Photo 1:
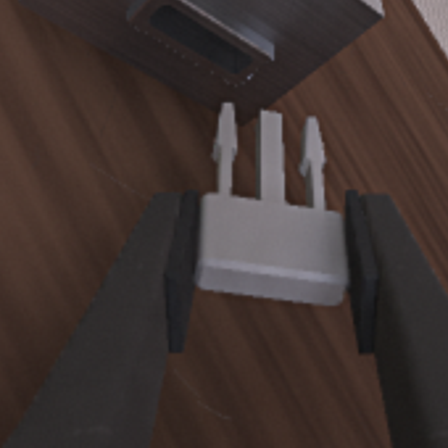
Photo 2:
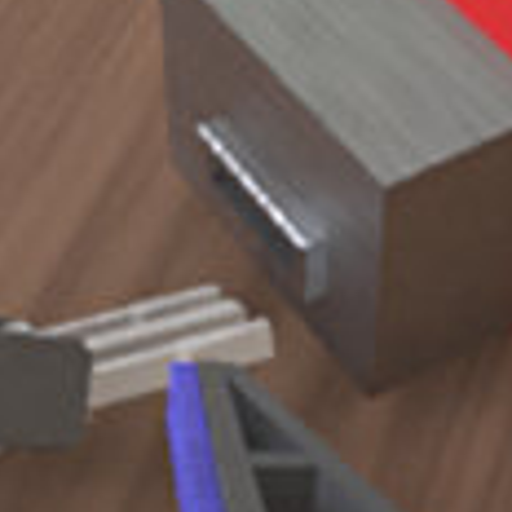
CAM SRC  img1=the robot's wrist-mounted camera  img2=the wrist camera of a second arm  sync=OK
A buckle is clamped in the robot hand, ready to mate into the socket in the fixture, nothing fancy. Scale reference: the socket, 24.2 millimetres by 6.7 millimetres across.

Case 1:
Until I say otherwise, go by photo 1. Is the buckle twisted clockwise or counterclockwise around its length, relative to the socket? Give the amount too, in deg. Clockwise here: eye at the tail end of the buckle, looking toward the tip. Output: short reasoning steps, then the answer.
Across its tip, its midline runs from (220, 111) to (314, 127)
Matched to the socket, that would run from (231, 94) to (302, 143)
So it's rolled about 29° counterclockwise
Final answer: Counterclockwise, 29°

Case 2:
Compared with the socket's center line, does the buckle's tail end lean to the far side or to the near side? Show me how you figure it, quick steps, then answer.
If it were straight, the buckle would be seen about 48° from end-on
It's seen about 39° from end-on
Its tail end leans 48 - 39 = 9° to the near side, so its tip points to the far side
Final answer: Near side

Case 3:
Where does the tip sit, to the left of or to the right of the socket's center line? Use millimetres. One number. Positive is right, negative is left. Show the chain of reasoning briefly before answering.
Tip at (267, 119), socket at (202, 41)
Gap along the axis ≈ 12.1 mm
Pushed straight in, it lands at (265, 78)
Its miss has a component of 62.7 px right
Scale that way ≈ 4.63 px/mm
Offset = 62.7 / 4.63 = 13.5 mm
Final answer: 13.5

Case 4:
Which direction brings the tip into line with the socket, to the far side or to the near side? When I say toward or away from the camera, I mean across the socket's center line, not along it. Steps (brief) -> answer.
Photo 1: tip at (267, 119), socket at (202, 41)
Photo 2: tip at (242, 319), socket at (250, 213)
Let g be the gap along the axis, d the offset away from photo 1's camera, and s the offset to the right in photo 1
s ≈ 13.5 mm
In photo 1 it looks 15.9 mm out along the axis: 0.68 g + 0.74 d - 0.05 s = 15.9
In photo 2 it looks 13.4 mm across the axis (down is positive): 0.99 d + 0.16 s = 13.4
Solving: g = 12.0 mm, d = 11.4 mm
Final answer: Near side

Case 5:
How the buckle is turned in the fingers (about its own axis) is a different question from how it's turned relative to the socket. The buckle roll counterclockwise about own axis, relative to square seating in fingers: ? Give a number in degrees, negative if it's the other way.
-13
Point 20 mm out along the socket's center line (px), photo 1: (201, 112)
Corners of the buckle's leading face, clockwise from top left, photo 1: (223, 101), (317, 118), (310, 136), (218, 120)
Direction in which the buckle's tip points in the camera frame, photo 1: [0.00, -0.70, 0.72]
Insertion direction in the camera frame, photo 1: [-0.03, -0.80, 0.60]
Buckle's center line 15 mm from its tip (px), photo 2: (144, 346)
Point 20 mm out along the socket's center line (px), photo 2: (134, 265)
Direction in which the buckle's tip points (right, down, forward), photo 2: [0.93, -0.24, 0.27]
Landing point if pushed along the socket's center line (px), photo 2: (313, 286)
